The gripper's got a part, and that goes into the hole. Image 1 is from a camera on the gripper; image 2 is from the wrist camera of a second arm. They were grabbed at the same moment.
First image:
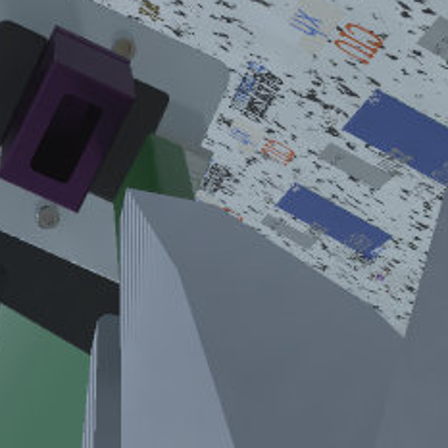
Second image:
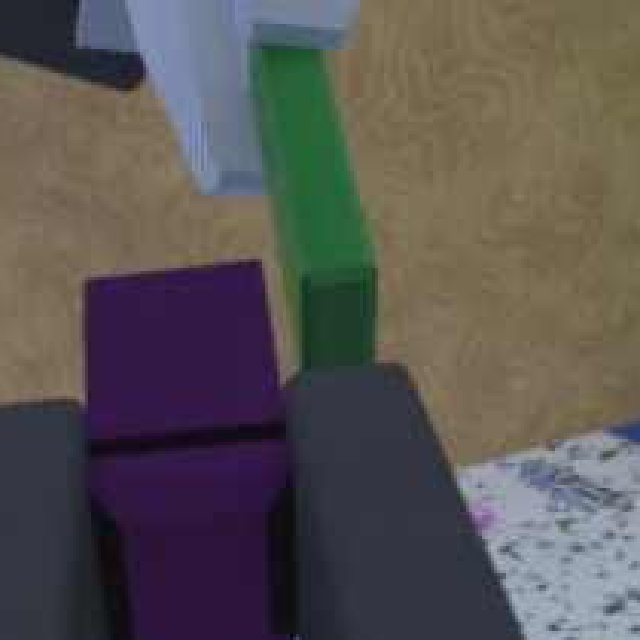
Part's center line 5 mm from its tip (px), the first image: (150, 187)

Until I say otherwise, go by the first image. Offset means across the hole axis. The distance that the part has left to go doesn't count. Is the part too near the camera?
No
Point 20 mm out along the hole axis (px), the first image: (64, 186)
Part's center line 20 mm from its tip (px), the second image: (310, 198)
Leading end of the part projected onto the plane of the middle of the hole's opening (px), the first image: (147, 168)
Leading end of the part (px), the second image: (340, 341)
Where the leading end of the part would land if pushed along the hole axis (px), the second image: (345, 366)
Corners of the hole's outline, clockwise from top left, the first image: (64, 91), (104, 109), (66, 185), (27, 167)
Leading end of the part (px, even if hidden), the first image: (148, 175)
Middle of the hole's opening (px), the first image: (65, 138)

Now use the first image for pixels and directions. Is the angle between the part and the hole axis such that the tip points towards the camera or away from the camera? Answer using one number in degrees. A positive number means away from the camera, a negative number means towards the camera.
0
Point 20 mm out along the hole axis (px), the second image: (168, 225)
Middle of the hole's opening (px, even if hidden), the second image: (180, 373)

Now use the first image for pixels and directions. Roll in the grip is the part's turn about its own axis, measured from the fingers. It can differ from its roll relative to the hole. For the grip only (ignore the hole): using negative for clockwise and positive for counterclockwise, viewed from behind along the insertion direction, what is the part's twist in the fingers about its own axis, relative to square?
-14°

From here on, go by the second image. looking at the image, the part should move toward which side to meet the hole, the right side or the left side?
the left side

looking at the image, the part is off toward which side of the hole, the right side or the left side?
the right side
